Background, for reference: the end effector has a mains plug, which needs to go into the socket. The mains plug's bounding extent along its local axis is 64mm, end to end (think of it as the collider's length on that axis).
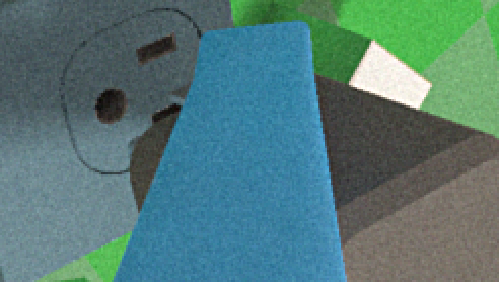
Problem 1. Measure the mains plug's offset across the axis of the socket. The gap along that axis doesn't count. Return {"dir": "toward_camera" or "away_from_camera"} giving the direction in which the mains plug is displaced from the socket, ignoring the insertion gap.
{"dir": "away_from_camera"}

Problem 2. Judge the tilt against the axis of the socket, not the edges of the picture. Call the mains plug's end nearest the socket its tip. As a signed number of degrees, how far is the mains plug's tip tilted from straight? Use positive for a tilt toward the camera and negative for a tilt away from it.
-2°

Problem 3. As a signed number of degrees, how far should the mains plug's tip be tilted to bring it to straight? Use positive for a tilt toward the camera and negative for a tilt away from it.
+2°

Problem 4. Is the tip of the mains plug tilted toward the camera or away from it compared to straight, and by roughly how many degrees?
Away from the camera, 2°

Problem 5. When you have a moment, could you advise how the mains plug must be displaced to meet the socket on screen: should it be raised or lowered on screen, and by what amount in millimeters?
Raised, 4 mm

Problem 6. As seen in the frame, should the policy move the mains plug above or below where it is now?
Above

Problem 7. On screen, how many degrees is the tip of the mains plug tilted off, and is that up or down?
2°, down
